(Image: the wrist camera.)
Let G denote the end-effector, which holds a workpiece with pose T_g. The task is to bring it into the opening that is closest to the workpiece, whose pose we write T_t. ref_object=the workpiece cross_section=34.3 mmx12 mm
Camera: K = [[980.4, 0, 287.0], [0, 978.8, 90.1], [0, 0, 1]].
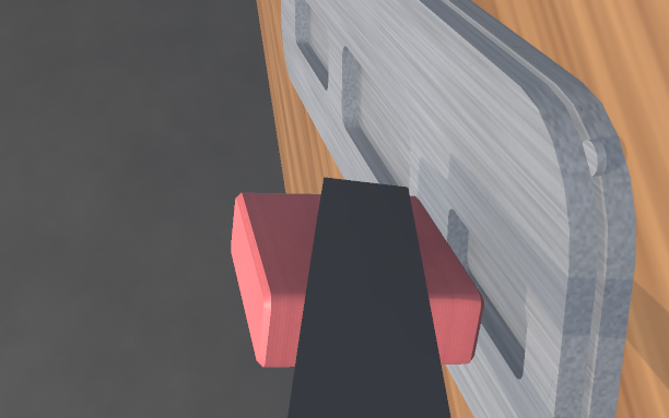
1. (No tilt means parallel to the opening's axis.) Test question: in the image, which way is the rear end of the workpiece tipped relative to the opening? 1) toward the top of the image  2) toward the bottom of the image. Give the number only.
1
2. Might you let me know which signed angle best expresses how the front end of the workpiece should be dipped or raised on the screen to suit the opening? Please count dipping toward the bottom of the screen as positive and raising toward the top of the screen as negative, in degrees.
-6°
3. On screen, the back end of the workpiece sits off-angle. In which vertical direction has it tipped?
Up
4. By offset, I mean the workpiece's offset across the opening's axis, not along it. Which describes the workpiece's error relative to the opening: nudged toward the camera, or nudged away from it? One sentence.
It's nudged toward the camera.
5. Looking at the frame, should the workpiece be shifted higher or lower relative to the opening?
Lower
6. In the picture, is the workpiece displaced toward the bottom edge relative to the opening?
No
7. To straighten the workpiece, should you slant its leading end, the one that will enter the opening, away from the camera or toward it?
toward
